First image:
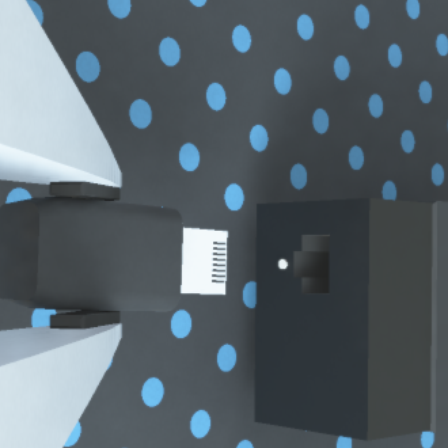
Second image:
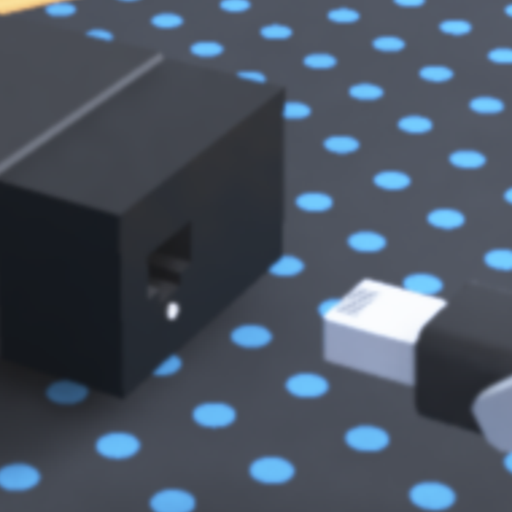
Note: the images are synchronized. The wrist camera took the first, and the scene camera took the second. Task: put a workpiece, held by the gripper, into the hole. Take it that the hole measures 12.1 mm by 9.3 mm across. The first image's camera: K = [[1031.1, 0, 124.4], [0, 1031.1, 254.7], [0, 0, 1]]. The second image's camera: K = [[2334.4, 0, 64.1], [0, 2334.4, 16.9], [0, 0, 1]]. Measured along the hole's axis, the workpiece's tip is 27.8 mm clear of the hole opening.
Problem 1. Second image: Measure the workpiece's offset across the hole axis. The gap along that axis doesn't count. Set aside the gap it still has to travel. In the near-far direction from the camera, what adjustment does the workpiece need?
Move it nearer the camera.

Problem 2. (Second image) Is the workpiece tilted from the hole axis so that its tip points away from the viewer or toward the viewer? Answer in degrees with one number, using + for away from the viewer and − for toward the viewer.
3

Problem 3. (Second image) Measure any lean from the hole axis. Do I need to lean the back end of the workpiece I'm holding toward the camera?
No.
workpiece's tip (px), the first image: x=214, y=262
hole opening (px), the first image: x=315, y=264
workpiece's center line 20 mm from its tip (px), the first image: x=135, y=258
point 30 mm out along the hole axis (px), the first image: x=210, y=262
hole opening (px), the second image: x=169, y=259
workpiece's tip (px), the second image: x=343, y=319
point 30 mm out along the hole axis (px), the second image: x=358, y=315
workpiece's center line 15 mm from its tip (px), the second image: x=442, y=347
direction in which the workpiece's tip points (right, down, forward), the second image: [-0.82, -0.18, 0.55]
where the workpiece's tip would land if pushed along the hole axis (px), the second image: x=169, y=267
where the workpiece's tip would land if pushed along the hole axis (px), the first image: x=310, y=264

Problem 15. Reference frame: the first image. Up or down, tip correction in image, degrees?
Up 2°

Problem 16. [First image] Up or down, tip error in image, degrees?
Down 2°
